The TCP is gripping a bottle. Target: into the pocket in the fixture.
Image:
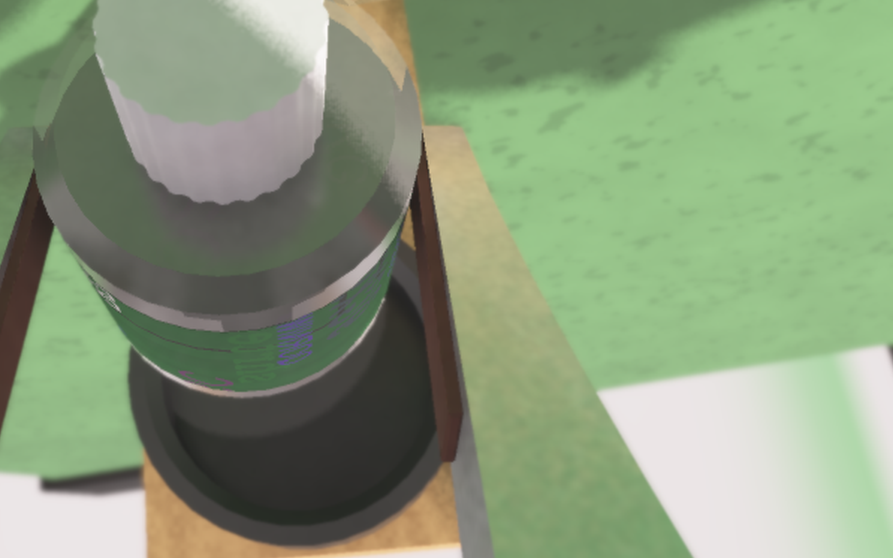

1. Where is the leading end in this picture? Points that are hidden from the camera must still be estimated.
x=246, y=257

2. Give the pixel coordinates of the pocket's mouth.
x=293, y=362

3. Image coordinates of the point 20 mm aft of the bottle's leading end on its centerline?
x=233, y=177

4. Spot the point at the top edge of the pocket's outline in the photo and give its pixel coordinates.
x=291, y=231

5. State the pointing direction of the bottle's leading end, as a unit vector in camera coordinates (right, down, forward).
[0.05, 0.44, 0.90]

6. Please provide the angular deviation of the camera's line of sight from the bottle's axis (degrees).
18.8

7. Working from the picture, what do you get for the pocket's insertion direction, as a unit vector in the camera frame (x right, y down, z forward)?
[0.13, 0.42, 0.90]

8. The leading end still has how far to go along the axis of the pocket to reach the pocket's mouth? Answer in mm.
Can't tell exactly from nearly end-on: about 42 to 57 mm. A side view would settle it.

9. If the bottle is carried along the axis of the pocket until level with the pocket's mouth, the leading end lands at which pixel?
x=287, y=351

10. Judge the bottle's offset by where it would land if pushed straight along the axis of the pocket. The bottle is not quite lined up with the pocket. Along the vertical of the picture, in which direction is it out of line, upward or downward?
Upward

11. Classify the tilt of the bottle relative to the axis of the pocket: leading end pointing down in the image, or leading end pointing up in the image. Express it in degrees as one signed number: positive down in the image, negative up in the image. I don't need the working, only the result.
1.3

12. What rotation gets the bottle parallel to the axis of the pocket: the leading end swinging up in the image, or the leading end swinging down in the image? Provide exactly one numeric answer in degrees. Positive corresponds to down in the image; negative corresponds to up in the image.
-1.3

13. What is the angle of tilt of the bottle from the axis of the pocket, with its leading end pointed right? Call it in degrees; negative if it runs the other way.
-4.6
